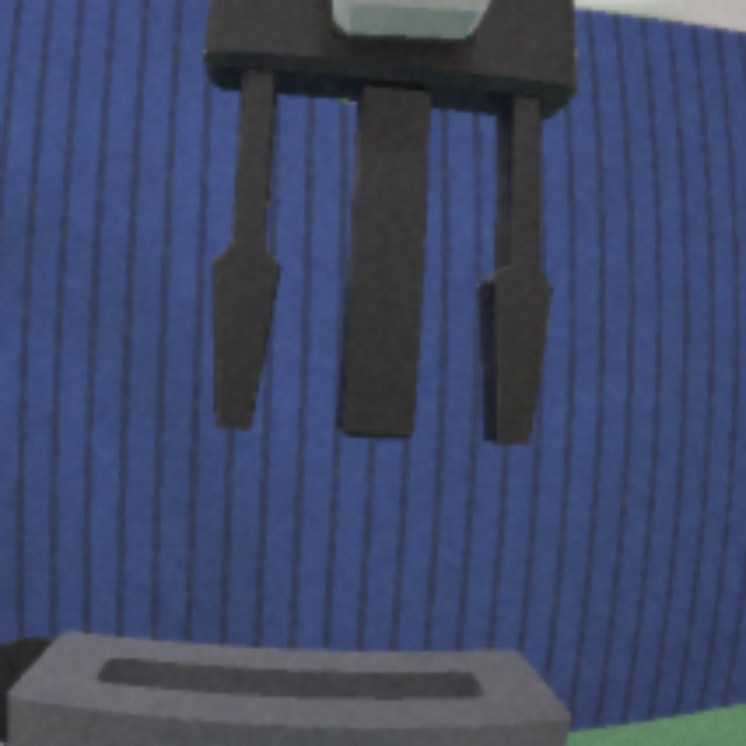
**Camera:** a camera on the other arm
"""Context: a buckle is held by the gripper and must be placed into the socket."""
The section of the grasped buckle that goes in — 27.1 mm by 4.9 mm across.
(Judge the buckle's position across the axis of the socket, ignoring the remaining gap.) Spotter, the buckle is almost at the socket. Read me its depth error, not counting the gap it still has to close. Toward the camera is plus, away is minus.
-6.3 mm

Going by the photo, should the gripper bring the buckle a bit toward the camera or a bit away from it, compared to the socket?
A bit toward the camera, 6.3 mm.

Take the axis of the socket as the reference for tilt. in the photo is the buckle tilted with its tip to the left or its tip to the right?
left

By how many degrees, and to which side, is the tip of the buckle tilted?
2° to the left

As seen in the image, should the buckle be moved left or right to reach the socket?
Left
